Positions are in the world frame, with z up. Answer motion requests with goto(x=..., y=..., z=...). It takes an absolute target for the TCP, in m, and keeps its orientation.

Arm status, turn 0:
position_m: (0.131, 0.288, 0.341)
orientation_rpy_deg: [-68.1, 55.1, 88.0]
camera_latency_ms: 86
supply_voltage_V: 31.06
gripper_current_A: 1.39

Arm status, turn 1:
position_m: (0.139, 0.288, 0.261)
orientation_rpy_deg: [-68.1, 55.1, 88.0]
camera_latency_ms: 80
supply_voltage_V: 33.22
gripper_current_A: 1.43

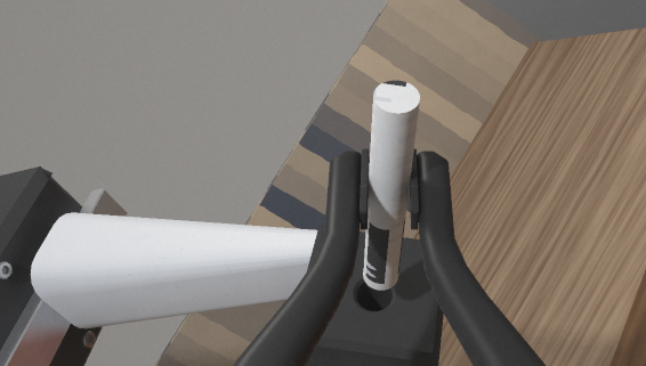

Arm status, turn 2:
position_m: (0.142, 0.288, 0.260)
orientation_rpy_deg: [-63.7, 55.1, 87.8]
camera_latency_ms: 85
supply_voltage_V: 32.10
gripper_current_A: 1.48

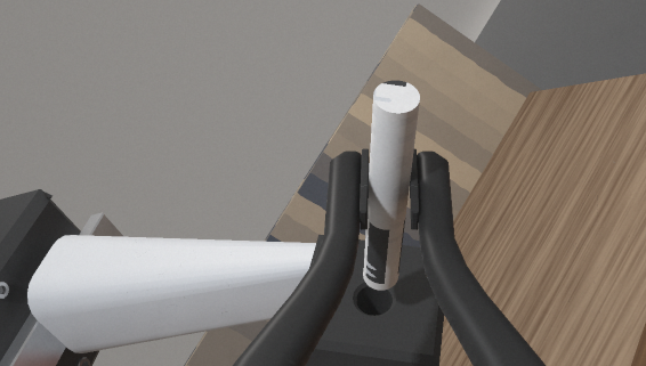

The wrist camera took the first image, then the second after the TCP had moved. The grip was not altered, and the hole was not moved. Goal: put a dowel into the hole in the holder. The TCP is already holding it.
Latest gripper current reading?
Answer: 1.48 A

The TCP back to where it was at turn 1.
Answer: goto(x=0.139, y=0.288, z=0.261)
